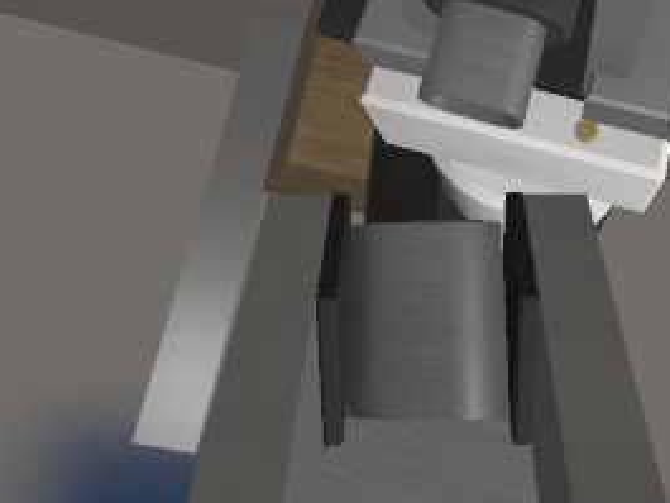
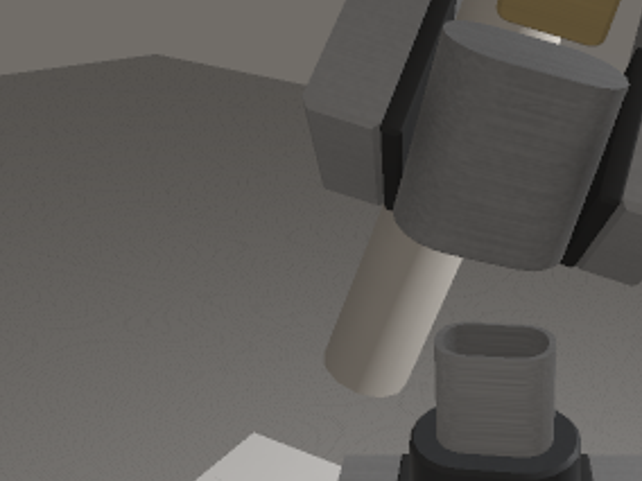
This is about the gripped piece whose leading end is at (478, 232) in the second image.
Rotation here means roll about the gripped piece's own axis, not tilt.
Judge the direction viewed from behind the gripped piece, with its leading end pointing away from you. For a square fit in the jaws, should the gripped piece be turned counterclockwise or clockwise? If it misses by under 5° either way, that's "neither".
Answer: clockwise
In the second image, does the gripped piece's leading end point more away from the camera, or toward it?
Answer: away
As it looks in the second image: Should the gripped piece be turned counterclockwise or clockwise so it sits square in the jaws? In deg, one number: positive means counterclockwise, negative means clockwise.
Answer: -12
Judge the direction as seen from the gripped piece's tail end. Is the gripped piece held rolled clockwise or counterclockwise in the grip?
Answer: counterclockwise
